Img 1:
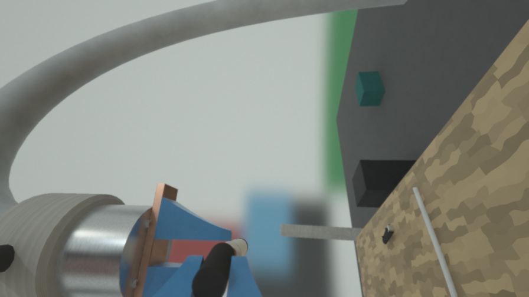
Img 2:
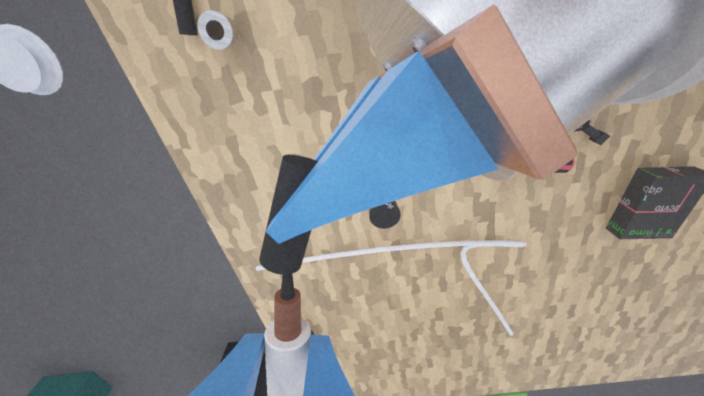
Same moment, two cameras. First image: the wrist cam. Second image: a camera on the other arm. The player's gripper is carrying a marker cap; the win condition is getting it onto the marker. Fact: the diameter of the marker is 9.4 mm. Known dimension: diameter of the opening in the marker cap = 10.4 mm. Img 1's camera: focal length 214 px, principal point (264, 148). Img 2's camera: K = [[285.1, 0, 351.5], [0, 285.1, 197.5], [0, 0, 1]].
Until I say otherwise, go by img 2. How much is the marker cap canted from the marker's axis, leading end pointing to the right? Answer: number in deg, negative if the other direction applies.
-13
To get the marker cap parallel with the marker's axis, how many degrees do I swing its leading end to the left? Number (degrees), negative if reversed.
-13
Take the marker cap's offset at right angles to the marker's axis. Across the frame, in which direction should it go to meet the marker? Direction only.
right
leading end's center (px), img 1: (222, 255)
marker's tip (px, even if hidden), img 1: (222, 258)
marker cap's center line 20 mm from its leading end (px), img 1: (215, 270)
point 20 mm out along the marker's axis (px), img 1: (215, 264)
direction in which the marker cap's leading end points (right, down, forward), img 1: [-0.04, 0.15, 0.99]
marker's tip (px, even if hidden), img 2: (287, 269)
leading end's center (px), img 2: (280, 262)
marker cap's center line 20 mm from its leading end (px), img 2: (295, 204)
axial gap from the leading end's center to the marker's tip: 2.6 mm
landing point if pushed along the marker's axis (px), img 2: (280, 269)
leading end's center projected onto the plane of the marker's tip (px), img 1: (223, 254)
